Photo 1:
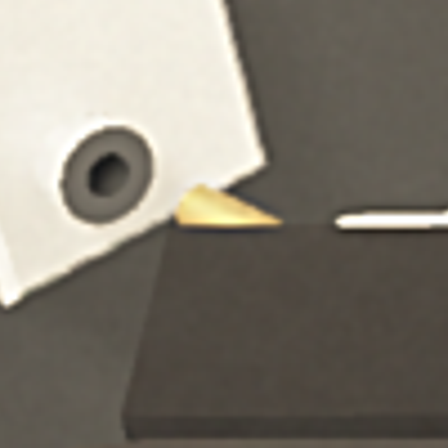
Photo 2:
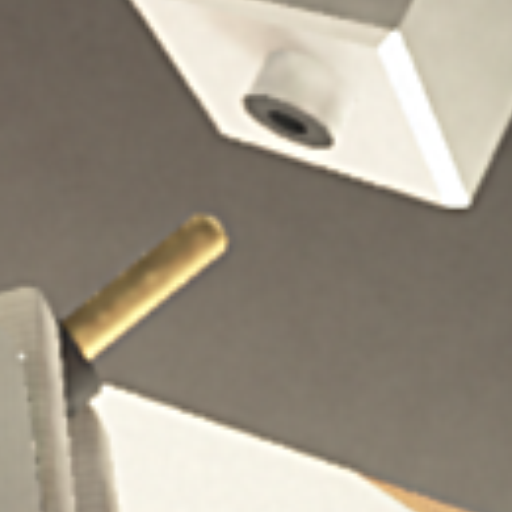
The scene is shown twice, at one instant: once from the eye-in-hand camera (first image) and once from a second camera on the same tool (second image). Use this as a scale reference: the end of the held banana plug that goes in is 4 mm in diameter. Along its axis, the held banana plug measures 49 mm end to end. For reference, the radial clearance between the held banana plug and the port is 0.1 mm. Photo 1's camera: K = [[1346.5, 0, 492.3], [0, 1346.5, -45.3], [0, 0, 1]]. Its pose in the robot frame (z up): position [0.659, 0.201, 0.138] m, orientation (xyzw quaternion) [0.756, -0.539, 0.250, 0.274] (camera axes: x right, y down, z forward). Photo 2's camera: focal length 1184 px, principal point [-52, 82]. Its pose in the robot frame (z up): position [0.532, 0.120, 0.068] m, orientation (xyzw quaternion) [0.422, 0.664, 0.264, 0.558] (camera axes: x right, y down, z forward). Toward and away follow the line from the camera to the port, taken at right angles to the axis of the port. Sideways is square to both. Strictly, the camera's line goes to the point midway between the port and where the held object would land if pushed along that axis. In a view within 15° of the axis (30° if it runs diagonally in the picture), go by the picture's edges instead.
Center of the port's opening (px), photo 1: [108, 175]
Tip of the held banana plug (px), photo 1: [189, 202]
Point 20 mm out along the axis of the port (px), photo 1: [223, 240]
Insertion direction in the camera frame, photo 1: [-0.67, -0.14, 0.73]
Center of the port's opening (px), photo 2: [287, 122]
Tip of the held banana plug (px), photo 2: [214, 227]
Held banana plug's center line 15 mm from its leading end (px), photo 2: [91, 326]
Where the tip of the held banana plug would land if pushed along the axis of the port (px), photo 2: [274, 118]
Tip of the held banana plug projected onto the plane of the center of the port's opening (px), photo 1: [121, 166]
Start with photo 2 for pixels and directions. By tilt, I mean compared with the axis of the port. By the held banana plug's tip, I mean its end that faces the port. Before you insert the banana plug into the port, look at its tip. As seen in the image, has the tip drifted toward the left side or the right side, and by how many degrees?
The right side, 20.5 degrees
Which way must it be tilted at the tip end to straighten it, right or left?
left
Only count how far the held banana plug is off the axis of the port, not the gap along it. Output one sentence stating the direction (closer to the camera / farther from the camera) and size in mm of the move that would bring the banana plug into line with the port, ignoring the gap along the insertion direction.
Move it 0.9 mm closer to the camera.
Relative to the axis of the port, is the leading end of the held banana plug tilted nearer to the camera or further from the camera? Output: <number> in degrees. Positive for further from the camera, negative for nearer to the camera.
7.9
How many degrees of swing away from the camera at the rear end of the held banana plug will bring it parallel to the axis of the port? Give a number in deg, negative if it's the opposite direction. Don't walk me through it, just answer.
7.9
